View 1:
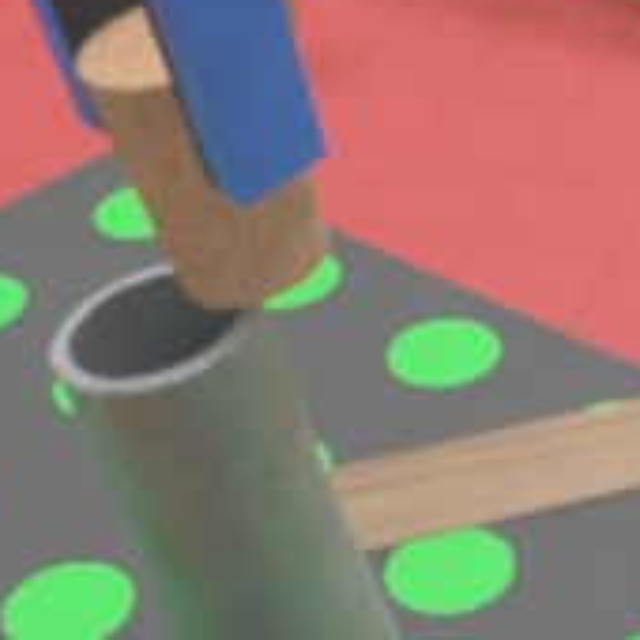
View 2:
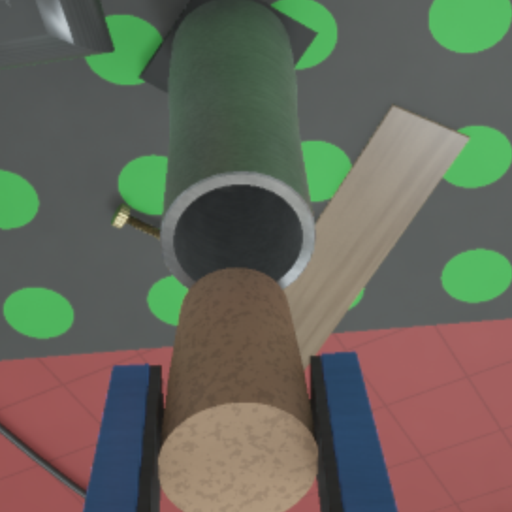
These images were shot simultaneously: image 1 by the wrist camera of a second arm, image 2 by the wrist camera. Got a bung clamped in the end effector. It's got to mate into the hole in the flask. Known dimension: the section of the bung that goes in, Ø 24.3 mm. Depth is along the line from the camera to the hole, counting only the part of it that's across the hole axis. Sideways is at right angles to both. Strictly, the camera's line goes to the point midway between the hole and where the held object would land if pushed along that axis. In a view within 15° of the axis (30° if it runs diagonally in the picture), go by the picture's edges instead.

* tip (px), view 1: (256, 262)
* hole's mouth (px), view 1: (155, 323)
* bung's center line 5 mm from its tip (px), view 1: (245, 234)
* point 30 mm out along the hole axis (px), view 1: (78, 139)
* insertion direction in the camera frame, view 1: [0.19, 0.79, 0.59]
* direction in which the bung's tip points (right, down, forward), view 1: [0.19, 0.79, 0.59]
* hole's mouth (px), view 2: (238, 240)
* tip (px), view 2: (234, 313)
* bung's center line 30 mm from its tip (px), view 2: (238, 433)
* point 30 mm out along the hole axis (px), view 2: (242, 351)
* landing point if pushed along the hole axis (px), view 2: (234, 312)
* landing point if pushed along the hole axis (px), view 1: (256, 263)
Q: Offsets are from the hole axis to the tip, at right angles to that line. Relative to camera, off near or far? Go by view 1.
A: Far
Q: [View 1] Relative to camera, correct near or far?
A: Near
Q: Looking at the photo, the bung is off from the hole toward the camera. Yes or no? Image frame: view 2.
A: No
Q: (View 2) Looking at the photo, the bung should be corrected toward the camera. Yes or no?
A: Yes
